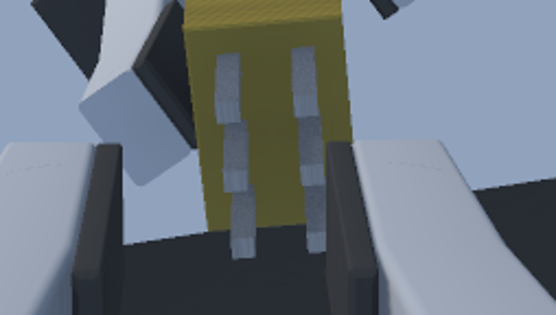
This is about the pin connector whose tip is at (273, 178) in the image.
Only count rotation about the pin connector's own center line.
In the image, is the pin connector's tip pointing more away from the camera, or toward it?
toward
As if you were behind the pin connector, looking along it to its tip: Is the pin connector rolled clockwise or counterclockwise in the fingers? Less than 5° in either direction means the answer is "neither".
counterclockwise
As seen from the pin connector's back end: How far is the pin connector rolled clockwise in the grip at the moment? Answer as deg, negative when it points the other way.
-31
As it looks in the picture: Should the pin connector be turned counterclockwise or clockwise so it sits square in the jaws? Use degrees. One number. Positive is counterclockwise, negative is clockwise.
31
